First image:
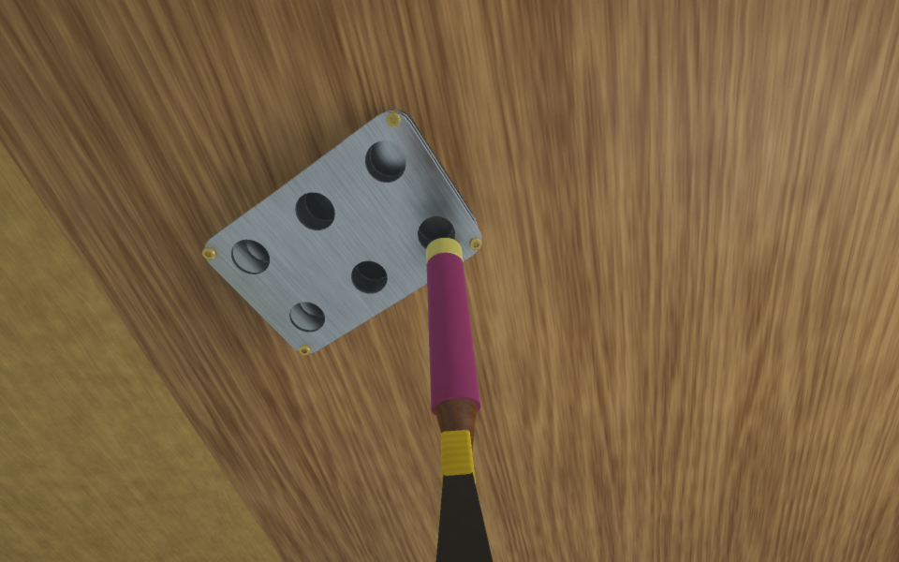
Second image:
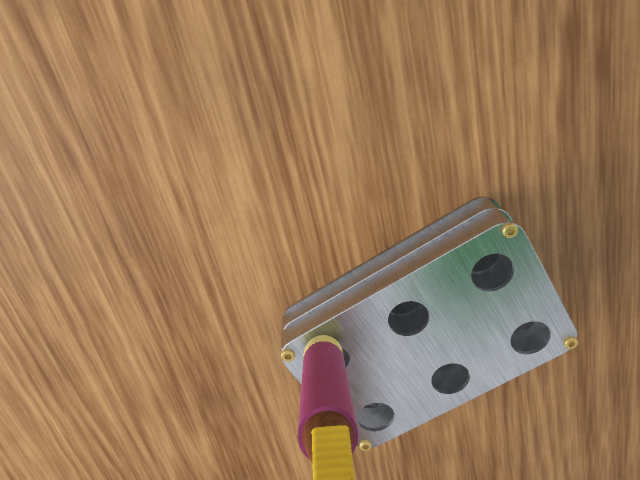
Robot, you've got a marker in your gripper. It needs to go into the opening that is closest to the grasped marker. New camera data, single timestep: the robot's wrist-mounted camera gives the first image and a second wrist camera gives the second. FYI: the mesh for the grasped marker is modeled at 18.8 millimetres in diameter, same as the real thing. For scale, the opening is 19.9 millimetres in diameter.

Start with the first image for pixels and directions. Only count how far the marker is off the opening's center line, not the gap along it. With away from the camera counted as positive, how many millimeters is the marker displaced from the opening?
7.7 mm
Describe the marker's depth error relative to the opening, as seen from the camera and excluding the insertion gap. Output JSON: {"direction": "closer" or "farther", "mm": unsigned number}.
{"direction": "farther", "mm": 7.7}
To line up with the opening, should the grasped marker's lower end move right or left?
left
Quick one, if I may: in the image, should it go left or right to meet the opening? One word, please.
left
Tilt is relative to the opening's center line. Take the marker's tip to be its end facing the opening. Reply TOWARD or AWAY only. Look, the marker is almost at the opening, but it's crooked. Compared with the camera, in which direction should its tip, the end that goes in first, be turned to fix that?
AWAY
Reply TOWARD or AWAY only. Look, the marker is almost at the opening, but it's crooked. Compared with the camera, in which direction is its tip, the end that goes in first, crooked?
TOWARD
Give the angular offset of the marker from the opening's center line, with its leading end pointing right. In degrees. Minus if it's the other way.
0
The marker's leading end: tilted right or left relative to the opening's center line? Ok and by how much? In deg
0°
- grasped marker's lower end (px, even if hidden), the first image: (443, 250)
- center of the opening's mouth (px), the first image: (436, 234)
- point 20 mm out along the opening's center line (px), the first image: (436, 247)
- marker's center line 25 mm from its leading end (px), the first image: (446, 284)
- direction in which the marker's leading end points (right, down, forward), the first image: [-0.06, -0.73, 0.69]
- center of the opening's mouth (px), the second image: (330, 361)
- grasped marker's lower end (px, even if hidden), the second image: (323, 353)
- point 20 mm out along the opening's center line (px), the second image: (332, 389)
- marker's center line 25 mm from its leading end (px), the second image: (324, 370)
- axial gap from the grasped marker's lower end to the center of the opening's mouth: 3.3 mm
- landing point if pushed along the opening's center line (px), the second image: (322, 349)
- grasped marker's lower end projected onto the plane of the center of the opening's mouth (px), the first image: (443, 247)
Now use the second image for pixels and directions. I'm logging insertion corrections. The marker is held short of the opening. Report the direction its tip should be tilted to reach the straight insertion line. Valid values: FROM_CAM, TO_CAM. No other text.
TO_CAM
